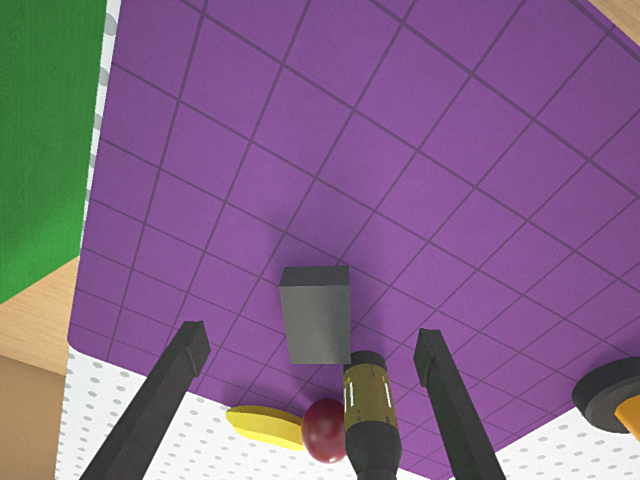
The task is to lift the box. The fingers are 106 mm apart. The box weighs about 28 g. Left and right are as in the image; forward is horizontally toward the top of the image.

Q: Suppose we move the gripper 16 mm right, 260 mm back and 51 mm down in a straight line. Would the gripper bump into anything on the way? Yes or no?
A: Yes
